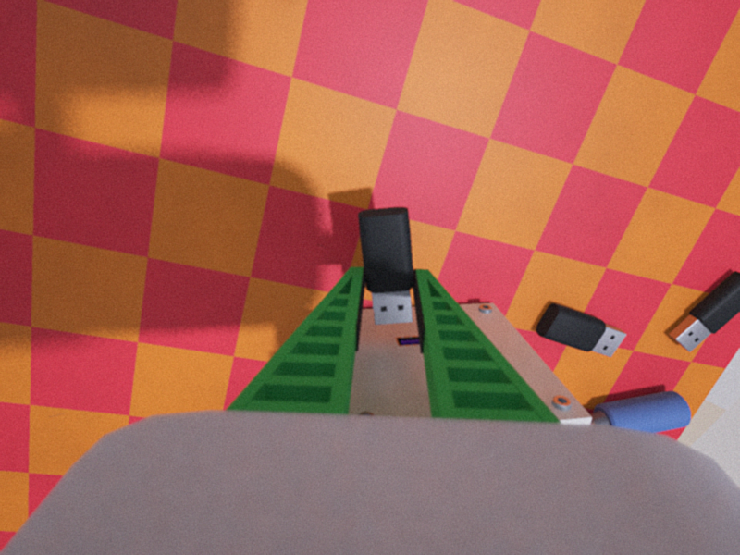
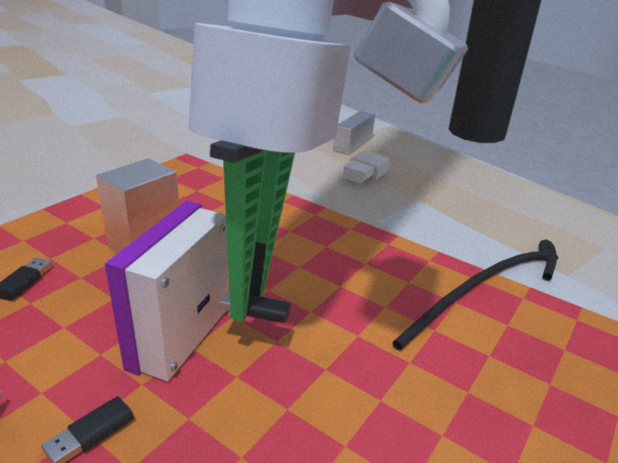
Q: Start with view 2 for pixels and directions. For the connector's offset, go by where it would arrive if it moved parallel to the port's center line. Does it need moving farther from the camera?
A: No.
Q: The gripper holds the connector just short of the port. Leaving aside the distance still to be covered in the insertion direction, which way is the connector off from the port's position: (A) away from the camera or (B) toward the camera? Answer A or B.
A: A
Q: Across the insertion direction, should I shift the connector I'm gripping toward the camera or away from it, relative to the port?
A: I should shift it toward the camera.
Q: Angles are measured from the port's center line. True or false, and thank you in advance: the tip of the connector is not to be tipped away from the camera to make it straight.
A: False
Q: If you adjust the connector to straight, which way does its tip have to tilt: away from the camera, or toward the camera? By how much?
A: Away from the camera, 6 degrees
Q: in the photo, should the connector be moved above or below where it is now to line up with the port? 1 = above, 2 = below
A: 2
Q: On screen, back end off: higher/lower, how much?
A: Higher, 6°
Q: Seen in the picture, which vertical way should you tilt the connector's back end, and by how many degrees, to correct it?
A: Down, 6°
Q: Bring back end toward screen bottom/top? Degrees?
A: Toward screen bottom, 6°
